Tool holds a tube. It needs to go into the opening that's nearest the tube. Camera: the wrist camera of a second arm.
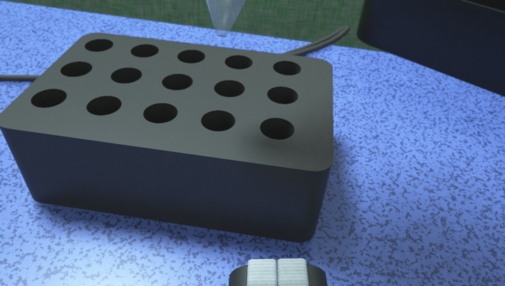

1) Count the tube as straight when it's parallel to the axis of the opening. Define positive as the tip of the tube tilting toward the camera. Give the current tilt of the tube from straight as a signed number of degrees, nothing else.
19
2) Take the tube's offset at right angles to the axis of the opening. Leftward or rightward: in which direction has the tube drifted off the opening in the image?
Rightward
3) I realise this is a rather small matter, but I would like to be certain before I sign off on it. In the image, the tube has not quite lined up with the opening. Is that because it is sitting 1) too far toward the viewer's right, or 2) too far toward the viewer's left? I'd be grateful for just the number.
1
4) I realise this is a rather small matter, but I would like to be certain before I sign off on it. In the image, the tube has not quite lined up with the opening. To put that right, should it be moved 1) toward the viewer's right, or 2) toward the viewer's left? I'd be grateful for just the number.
2
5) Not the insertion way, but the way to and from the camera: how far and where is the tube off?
2 mm too close to the camera
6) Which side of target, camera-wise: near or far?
Near.
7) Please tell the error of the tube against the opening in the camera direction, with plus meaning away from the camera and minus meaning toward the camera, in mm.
-2 mm
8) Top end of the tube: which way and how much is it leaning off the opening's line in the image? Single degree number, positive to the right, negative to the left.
6°
